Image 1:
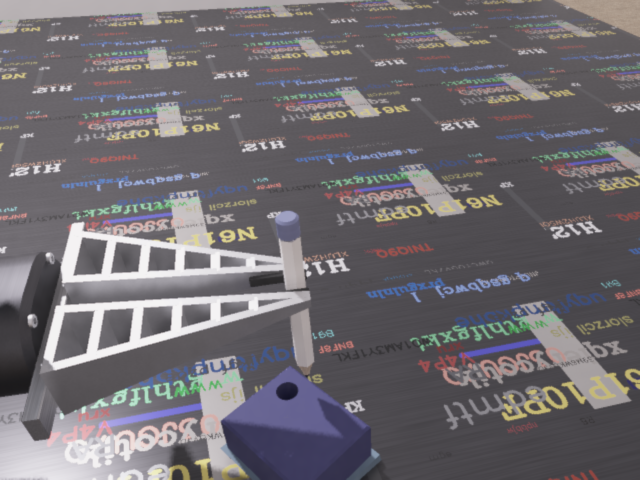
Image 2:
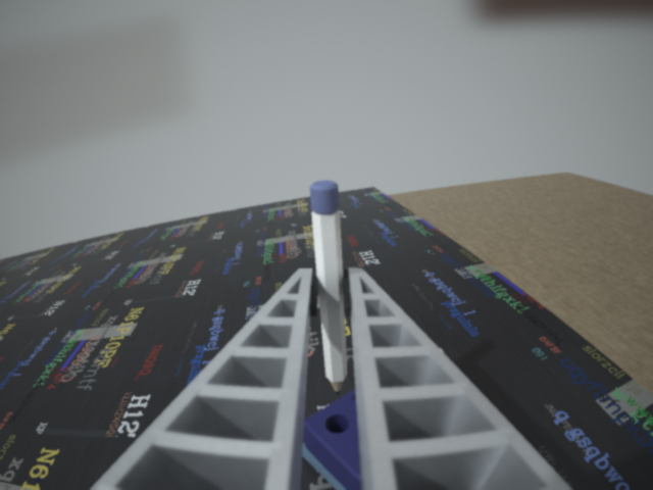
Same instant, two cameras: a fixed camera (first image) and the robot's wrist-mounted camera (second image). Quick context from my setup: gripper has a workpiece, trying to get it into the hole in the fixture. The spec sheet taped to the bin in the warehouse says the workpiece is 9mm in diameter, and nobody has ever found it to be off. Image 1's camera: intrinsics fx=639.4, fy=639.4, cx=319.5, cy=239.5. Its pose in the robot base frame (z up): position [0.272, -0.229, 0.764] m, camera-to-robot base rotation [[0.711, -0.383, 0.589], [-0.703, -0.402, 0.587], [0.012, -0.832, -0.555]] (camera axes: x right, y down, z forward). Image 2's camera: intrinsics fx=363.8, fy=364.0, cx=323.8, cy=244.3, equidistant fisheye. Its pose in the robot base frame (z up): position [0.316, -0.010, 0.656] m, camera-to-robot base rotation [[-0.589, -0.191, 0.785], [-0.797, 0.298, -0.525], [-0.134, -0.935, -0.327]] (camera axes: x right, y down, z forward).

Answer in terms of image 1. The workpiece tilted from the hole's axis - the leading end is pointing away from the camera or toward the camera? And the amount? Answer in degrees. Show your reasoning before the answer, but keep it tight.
If it were straight, the workpiece would be seen about 40° from end-on
It's seen about 40° from end-on
Its rear end leans 40 - 40 = 0°
=> 0 degrees
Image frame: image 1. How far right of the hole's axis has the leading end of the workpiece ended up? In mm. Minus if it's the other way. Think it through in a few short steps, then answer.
Leading end at (307, 376), hole at (287, 391)
Gap along the axis ≈ 9.1 mm
Pushed straight in, it lands at (308, 389)
Its miss has a component of 21.4 px right
Scale that way ≈ 2.1 px/mm
Offset = 21.4 / 2.1 = 10.2 mm
=> 10.2
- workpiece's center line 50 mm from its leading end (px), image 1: (297, 299)
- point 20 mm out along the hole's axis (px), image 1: (282, 363)
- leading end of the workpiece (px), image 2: (337, 393)
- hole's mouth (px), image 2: (337, 423)
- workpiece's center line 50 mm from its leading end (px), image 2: (331, 300)
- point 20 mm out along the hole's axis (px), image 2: (335, 394)
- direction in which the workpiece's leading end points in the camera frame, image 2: [0.07, 0.91, 0.41]
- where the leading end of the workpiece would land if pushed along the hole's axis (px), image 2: (338, 406)
